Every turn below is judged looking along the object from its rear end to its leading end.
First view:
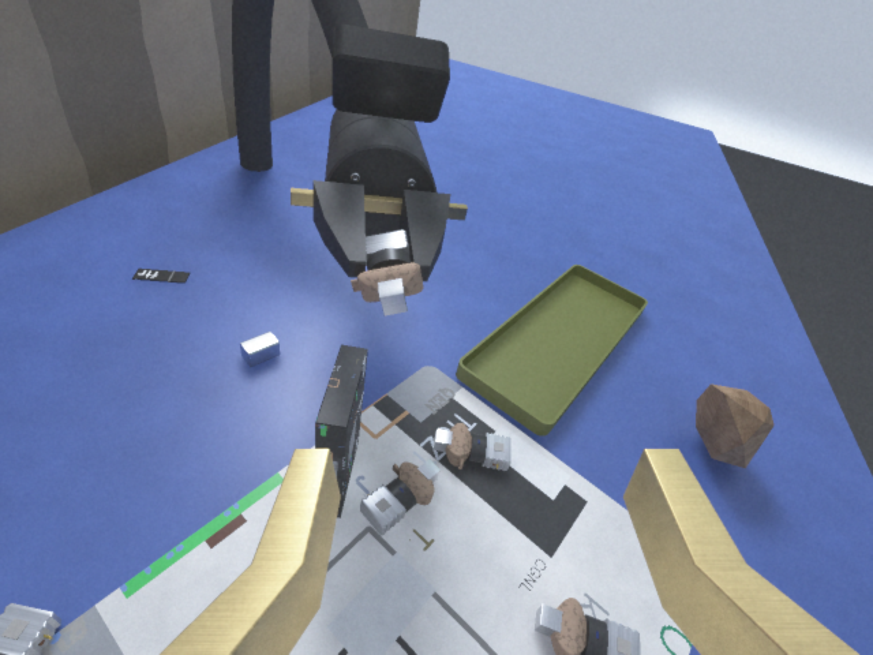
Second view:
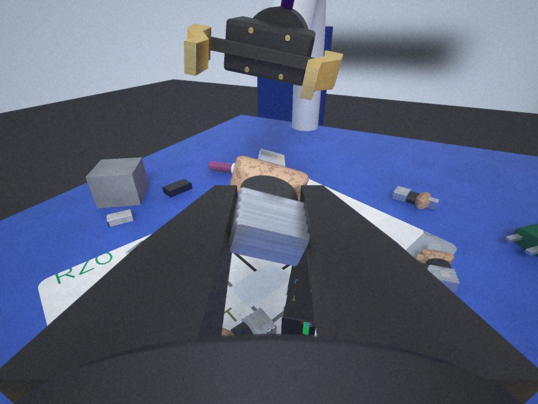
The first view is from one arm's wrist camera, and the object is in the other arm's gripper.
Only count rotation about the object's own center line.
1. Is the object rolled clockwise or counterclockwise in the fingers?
Clockwise
